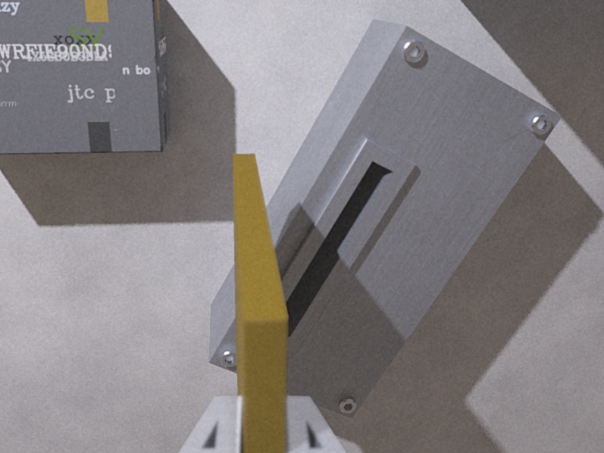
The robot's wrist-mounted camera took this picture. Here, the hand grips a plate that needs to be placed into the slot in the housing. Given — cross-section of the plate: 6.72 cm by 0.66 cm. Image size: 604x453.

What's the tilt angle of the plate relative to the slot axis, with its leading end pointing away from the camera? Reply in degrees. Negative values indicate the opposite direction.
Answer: 0
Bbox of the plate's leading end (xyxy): [232, 153, 255, 347]
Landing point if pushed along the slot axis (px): (243, 244)
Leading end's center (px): (244, 256)
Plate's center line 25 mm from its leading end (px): (248, 300)

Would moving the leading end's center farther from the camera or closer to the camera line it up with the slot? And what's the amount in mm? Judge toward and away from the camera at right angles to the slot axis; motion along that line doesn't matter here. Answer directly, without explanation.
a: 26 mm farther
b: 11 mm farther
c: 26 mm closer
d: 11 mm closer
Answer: b

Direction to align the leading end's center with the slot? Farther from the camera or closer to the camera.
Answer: Farther
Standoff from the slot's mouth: 8 mm
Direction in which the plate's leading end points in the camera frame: [-0.07, -0.31, 0.95]
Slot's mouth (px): (329, 253)

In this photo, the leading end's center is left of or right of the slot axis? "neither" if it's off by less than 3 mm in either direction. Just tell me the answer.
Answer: Left

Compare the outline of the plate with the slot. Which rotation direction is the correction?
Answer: Clockwise

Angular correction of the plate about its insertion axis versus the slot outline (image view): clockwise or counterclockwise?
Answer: clockwise
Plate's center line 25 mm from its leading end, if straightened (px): (248, 300)
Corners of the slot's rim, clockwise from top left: (372, 160), (393, 171), (289, 337), (269, 329)
